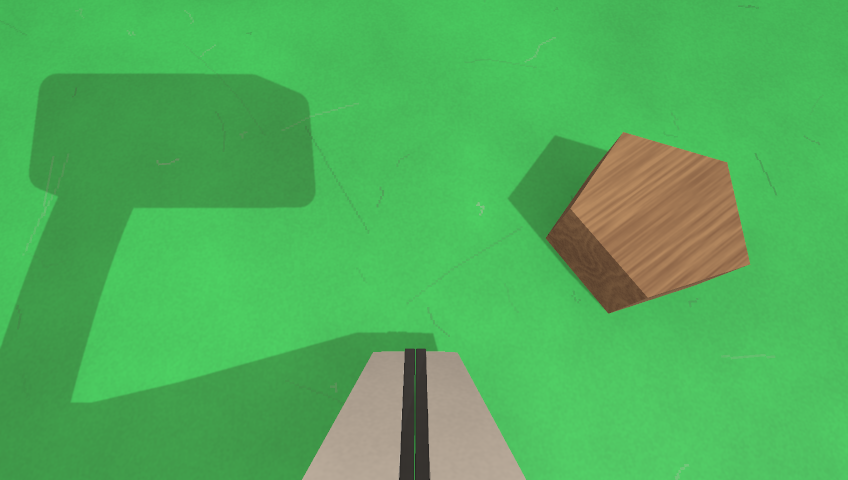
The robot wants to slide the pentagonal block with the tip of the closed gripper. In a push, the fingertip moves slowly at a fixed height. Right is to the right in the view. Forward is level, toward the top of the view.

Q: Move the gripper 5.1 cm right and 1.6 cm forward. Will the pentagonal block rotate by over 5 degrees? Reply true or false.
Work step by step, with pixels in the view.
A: The push goes from (415, 369) to (655, 294).
In the view, it goes mostly right.
The center of mass is at (641, 226). Projected to the push's height, it's at (631, 233).
The push's line passes below the center of mass.
Pushing right, below the center of mass, turns it counterclockwise.
Answer: true
